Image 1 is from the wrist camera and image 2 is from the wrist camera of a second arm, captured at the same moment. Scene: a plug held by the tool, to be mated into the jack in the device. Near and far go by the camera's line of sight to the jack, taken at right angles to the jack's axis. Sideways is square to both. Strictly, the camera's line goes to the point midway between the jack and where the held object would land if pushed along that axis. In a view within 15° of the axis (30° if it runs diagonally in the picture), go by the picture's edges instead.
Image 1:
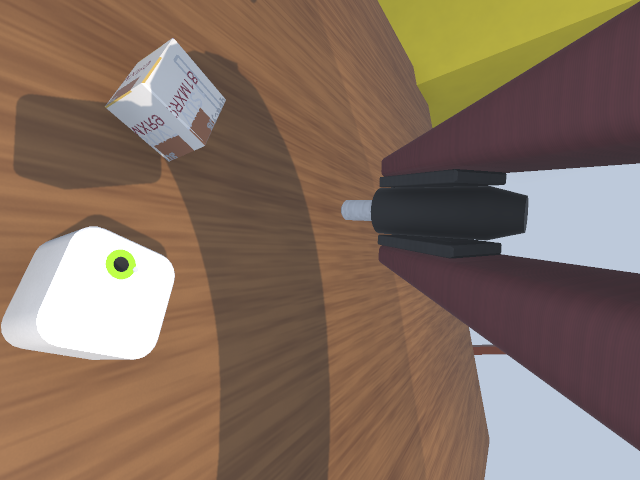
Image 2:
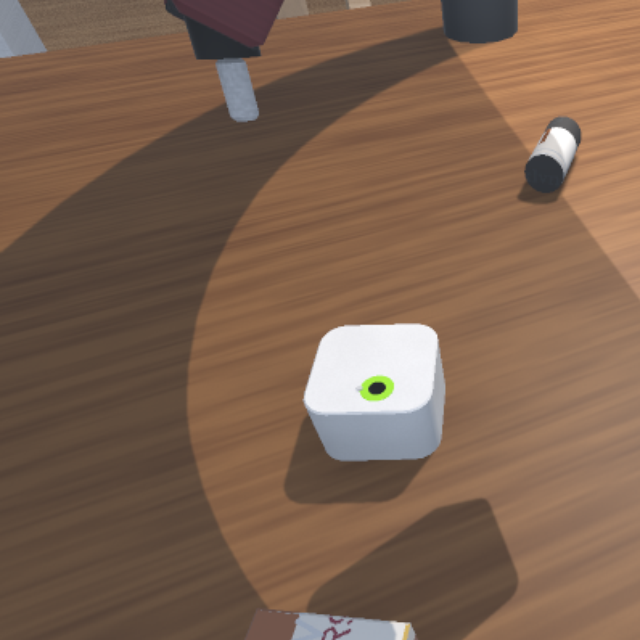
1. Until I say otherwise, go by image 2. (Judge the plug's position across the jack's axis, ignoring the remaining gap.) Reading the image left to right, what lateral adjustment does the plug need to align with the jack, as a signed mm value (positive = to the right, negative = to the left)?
+9.5 mm
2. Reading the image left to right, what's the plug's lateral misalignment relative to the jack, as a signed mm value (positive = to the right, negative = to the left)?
-9.5 mm
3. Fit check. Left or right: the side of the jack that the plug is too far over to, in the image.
Left
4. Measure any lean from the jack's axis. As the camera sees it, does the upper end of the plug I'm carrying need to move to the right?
No
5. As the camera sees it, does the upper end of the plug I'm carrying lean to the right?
Yes
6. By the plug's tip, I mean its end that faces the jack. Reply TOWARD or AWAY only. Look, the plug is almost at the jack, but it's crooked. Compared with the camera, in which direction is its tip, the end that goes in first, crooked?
TOWARD
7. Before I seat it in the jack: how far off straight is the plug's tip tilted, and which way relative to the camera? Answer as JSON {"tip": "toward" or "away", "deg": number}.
{"tip": "toward", "deg": 14}
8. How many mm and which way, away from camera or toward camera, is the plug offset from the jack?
2.2 mm toward the camera.
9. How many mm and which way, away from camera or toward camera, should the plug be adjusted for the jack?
2.2 mm away from the camera.
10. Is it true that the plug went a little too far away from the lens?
No
